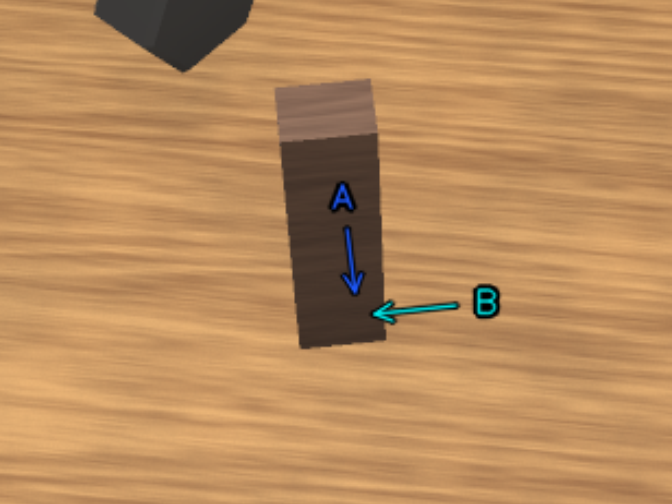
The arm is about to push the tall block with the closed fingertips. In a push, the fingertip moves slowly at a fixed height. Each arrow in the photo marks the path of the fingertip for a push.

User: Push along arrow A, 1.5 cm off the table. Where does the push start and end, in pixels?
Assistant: From [347, 228] to [354, 291]

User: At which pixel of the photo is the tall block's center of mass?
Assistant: [333, 221]

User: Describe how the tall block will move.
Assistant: It slides, and turns clockwise by about 40° (seen from above).
